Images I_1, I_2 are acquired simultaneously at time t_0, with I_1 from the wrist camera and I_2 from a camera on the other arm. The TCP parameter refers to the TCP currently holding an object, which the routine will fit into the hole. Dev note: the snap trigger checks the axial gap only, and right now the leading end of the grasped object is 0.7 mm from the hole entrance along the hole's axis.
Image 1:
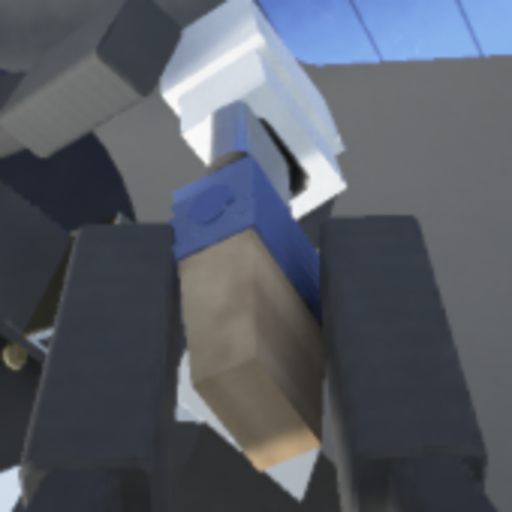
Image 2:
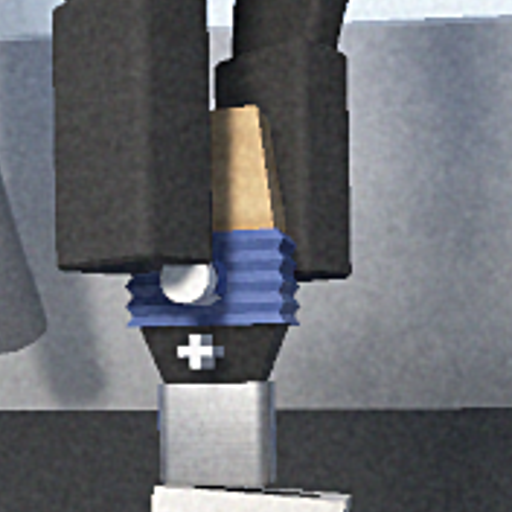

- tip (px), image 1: (249, 141)
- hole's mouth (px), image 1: (266, 162)
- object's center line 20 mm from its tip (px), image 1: (252, 244)
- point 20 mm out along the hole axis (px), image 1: (294, 264)
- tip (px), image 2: (218, 482)
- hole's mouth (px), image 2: (256, 491)
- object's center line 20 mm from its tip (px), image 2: (215, 309)
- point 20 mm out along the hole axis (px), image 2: (267, 318)
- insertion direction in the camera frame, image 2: [-0.07, 0.99, -0.09]
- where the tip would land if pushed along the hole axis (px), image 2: (218, 488)
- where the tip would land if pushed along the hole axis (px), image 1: (248, 139)
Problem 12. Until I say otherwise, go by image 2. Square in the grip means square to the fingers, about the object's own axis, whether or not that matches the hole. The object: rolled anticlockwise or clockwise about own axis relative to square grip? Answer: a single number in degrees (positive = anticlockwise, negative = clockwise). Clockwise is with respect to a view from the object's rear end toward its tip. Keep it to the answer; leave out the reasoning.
+28
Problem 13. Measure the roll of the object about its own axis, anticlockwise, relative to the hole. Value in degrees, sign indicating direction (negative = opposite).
-4
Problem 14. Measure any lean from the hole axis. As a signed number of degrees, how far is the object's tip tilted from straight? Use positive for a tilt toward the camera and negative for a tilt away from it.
-5°
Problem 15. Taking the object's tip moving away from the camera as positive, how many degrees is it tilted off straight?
5°
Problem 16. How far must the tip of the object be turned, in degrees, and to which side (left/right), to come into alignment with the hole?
5 degrees, left
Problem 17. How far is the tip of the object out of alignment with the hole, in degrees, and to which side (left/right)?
5 degrees, right
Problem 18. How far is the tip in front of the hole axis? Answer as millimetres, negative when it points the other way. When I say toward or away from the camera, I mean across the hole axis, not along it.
-1
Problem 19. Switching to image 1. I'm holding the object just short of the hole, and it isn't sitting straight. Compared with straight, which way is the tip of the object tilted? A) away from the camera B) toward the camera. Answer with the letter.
A
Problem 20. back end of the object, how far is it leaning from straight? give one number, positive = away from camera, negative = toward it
-2°
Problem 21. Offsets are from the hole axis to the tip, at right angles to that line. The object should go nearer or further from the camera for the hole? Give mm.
Further, 4 mm.
